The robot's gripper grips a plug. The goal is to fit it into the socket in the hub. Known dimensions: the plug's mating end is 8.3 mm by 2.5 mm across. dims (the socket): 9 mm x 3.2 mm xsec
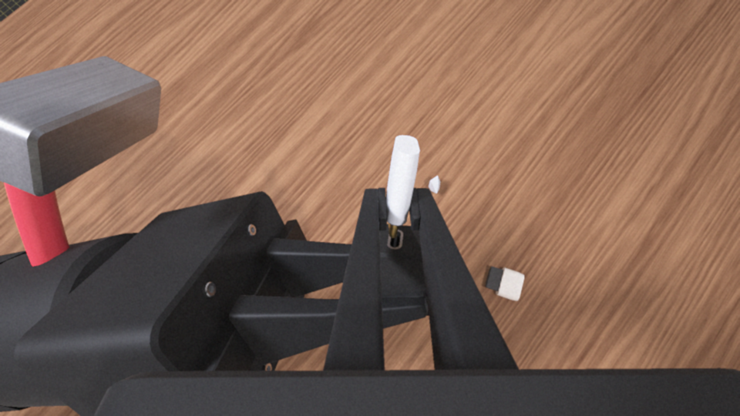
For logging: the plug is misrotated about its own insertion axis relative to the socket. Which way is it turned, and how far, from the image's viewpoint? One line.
counterclockwise 9 degrees

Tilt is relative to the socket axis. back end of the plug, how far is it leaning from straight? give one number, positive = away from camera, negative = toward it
-2°

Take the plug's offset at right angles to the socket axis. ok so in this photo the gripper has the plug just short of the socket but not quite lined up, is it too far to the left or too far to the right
too far to the left

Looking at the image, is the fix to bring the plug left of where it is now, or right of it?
The fix is to bring it right.

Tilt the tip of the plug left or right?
Right

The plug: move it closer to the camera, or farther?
Closer
